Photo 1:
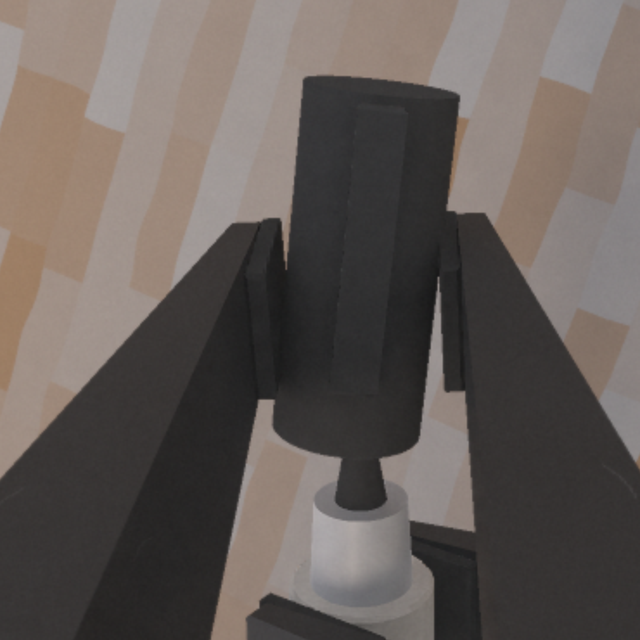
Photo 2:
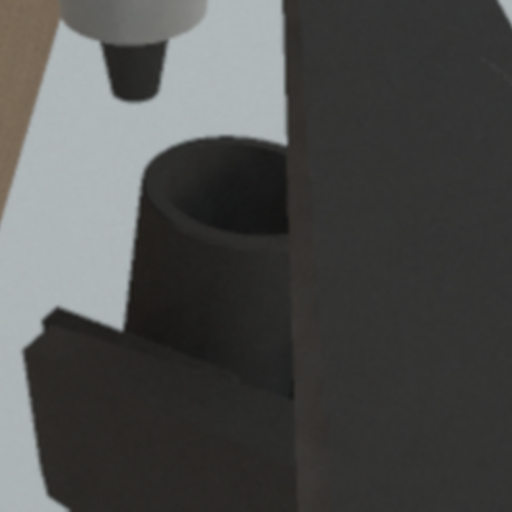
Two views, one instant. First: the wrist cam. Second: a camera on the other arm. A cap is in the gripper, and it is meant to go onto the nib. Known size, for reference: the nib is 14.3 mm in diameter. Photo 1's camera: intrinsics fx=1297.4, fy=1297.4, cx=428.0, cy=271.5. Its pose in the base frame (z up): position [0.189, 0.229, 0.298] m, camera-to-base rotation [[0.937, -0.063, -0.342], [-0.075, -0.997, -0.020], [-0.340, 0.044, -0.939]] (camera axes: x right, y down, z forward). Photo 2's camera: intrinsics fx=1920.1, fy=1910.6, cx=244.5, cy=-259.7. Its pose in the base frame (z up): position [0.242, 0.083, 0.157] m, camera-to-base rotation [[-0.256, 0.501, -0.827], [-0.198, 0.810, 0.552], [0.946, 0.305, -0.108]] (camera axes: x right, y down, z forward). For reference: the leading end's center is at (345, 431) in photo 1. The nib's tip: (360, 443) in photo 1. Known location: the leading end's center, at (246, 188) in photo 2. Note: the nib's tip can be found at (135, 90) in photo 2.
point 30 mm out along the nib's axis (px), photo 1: (357, 228)
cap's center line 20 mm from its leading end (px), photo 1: (362, 276)
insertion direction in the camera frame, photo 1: [-0.01, 0.95, 0.31]
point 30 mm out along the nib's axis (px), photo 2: (141, 366)
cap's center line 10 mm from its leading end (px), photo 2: (232, 285)
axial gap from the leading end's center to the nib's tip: 6.8 mm
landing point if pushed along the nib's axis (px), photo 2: (246, 120)
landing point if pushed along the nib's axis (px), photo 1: (346, 480)
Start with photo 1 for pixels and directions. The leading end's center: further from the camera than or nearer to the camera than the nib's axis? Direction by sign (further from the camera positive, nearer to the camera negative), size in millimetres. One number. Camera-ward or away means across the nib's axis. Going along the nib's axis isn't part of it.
-10.8
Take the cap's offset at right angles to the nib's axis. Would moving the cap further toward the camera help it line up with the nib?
No
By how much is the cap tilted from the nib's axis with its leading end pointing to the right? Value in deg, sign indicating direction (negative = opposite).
-6
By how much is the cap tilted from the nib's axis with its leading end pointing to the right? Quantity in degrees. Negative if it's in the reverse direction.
-6
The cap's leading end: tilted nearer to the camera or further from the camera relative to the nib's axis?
nearer
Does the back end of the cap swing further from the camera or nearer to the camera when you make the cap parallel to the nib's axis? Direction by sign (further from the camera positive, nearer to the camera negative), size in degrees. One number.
-4
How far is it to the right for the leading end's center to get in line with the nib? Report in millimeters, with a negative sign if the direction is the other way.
1.8
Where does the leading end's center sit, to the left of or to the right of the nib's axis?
left
